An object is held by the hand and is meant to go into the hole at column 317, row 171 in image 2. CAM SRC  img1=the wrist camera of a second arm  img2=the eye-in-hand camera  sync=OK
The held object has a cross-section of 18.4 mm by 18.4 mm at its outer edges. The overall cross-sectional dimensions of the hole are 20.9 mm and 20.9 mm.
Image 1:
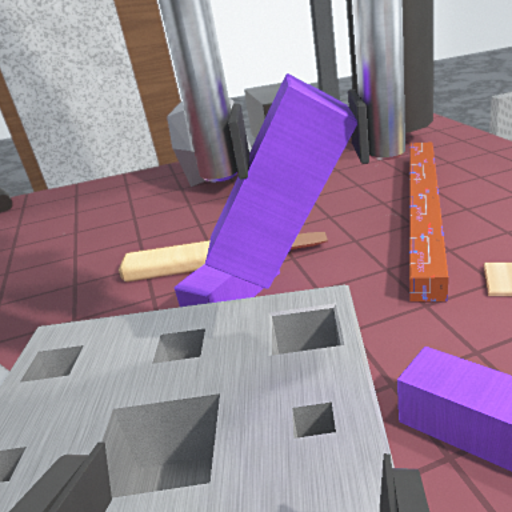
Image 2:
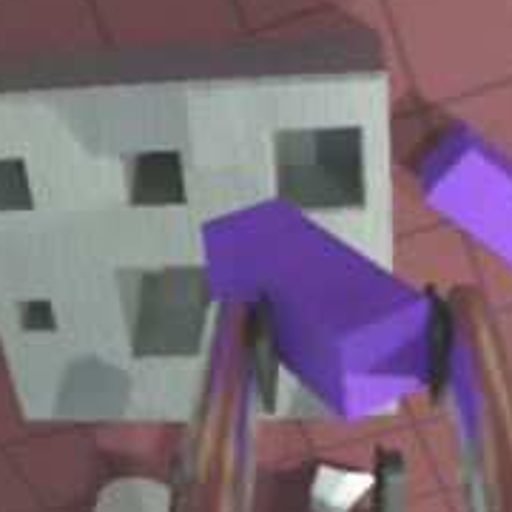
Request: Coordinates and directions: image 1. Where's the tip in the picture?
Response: (238, 262)

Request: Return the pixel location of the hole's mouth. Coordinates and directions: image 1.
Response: (304, 327)

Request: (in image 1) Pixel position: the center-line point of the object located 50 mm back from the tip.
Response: (319, 100)

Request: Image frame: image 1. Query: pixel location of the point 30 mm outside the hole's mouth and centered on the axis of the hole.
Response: (291, 244)

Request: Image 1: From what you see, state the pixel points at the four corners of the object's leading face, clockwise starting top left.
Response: (212, 237), (266, 260), (266, 288), (206, 265)

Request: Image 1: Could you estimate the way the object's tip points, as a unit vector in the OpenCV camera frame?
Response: [-0.47, 0.79, 0.38]

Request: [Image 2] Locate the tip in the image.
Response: (242, 247)

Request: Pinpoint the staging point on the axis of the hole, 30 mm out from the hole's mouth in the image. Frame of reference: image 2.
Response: (315, 236)

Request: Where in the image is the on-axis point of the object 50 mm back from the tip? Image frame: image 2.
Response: (384, 359)

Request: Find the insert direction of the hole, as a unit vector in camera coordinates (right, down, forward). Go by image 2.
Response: [-0.04, -0.42, 0.91]

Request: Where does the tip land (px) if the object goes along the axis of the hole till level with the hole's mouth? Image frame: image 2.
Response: (252, 185)

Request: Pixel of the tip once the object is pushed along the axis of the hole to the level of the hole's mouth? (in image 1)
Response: (255, 340)

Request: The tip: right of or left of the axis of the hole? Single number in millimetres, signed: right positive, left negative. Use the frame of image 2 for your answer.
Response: -15.0

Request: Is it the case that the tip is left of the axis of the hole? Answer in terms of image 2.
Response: yes

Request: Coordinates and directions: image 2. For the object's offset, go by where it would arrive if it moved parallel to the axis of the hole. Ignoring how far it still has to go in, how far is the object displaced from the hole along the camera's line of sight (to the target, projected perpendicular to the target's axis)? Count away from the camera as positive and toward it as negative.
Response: +5.6 mm

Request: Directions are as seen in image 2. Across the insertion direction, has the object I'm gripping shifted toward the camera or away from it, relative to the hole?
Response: It has shifted away from the camera.

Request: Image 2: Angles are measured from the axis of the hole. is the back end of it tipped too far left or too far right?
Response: right

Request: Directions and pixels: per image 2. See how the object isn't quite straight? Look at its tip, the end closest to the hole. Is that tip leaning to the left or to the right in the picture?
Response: Left

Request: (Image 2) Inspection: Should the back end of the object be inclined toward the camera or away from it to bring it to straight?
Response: The back end should be inclined 8.1° away from the camera.

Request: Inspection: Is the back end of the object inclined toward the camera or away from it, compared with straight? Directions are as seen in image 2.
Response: The back end is inclined 8.1° toward the camera.

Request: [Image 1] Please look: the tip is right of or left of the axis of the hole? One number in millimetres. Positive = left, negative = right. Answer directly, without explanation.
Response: 15.9
